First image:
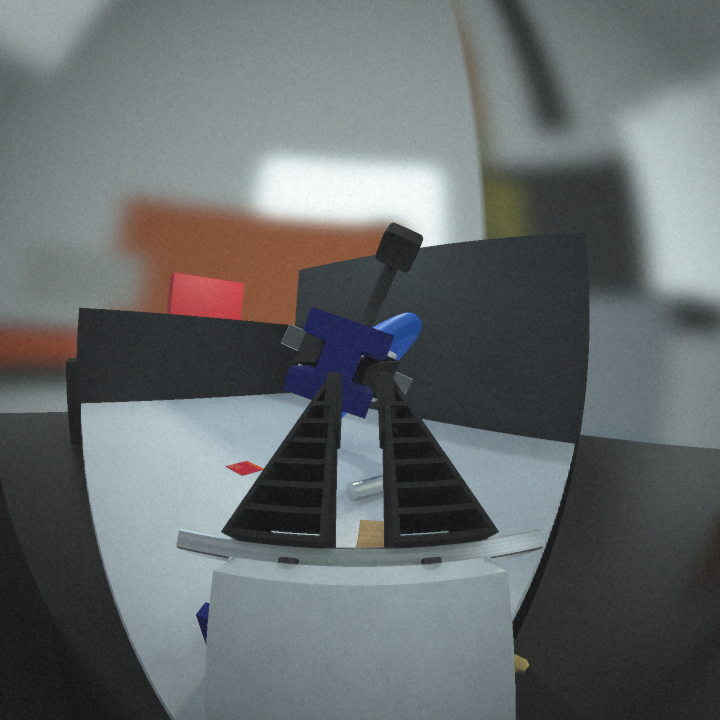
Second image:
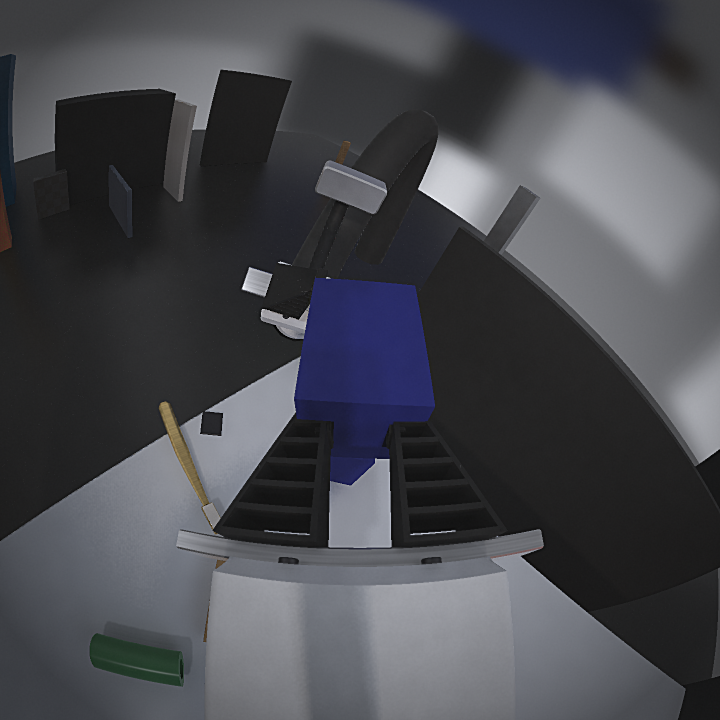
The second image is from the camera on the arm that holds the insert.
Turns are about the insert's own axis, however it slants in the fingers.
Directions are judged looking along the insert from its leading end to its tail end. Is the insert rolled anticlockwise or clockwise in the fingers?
Anticlockwise
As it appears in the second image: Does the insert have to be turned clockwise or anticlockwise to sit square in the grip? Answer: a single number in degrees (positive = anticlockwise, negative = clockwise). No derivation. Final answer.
5
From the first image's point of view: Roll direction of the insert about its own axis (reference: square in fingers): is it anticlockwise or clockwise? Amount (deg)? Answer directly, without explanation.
Anticlockwise, 5°
